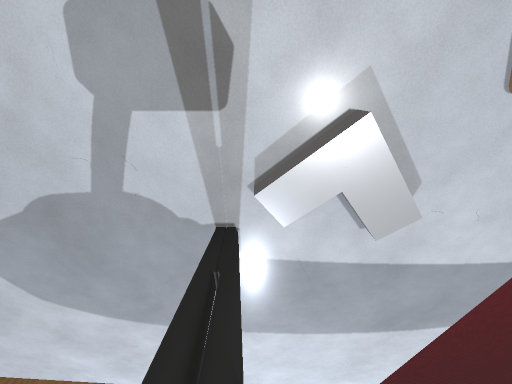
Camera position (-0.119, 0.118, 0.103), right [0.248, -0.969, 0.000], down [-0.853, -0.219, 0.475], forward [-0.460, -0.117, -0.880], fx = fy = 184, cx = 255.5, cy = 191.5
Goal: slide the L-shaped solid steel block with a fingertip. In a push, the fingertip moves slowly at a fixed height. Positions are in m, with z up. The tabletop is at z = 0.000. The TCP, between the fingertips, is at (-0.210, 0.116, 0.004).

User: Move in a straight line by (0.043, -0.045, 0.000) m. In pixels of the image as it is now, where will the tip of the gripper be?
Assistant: (310, 198)

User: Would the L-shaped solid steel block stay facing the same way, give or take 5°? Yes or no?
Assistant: Yes

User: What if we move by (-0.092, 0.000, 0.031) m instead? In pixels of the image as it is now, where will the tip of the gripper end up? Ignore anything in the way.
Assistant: (200, 350)

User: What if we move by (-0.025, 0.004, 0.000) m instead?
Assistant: (216, 259)
